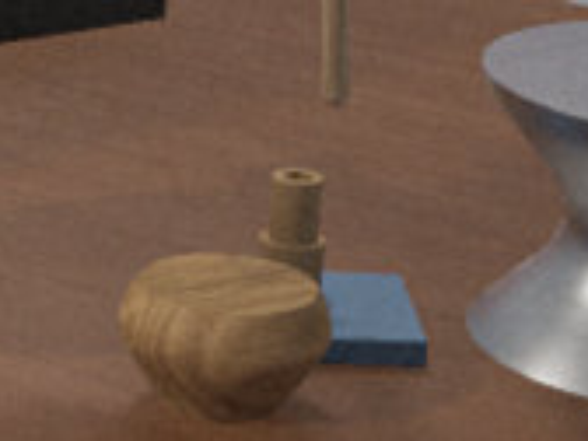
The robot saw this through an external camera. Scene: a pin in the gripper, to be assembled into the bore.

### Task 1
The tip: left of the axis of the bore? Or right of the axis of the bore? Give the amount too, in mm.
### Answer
7.5 mm right

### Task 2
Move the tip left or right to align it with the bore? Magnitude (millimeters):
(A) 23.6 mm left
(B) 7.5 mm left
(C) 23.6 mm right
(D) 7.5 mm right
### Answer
B
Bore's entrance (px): (298, 176)
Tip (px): (336, 106)
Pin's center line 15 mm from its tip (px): (336, 45)
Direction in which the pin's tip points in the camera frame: [0.05, 0.83, 0.56]
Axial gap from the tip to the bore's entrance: 18.0 mm
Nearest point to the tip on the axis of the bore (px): (305, 104)
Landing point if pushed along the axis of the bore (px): (328, 178)
